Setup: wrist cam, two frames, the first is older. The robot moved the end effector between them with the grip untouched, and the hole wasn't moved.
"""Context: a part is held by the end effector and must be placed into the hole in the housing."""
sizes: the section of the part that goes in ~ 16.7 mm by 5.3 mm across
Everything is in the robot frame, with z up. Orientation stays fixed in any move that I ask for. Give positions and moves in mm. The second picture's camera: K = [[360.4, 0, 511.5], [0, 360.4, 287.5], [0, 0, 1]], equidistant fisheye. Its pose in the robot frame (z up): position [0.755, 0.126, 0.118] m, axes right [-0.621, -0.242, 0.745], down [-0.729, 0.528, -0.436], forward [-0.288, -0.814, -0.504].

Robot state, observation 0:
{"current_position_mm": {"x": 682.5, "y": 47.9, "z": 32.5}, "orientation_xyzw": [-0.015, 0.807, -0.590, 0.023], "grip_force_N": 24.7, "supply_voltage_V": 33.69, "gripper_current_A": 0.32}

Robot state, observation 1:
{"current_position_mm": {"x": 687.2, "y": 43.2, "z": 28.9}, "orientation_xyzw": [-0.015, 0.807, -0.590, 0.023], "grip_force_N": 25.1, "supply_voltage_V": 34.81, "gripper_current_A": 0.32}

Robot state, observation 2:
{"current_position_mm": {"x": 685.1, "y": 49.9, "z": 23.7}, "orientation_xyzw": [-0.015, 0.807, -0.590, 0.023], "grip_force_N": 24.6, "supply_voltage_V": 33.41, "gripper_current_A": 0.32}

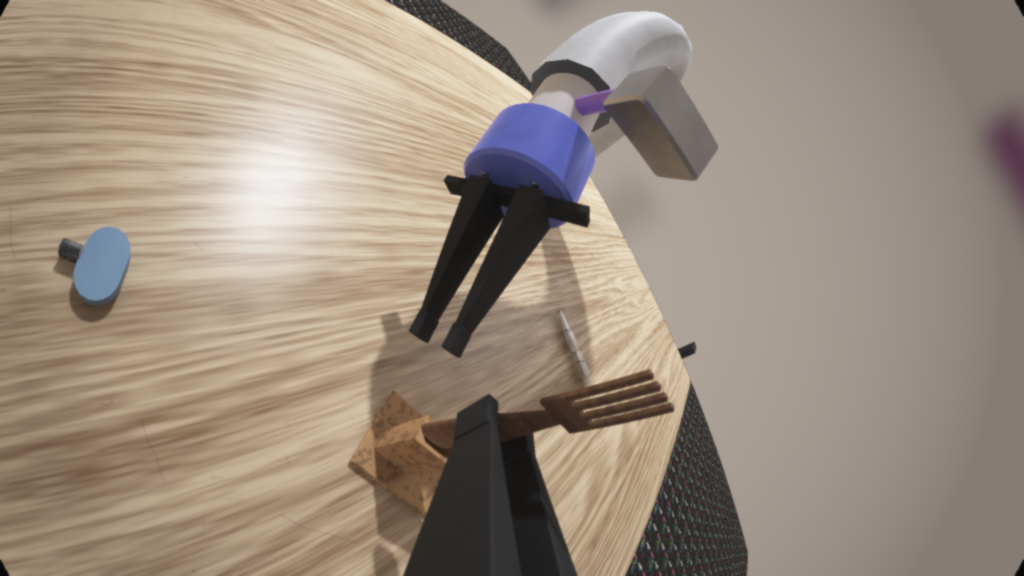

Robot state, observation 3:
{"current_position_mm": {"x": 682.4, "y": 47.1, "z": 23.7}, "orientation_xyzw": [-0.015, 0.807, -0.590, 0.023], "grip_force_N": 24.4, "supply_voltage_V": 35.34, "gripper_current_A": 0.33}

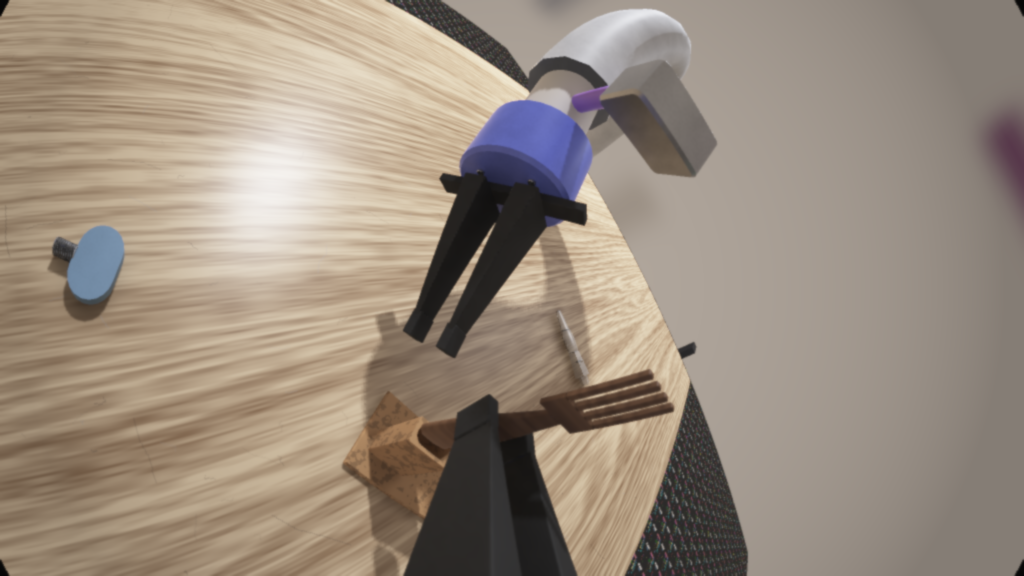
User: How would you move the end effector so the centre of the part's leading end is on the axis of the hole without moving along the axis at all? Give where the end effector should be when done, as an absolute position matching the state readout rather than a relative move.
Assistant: {"x": 673.9, "y": 43.8, "z": 23.7}

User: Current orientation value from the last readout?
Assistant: [-0.015, 0.807, -0.590, 0.023]

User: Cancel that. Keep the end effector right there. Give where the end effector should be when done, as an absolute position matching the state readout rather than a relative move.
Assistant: {"x": 682.4, "y": 47.1, "z": 23.7}
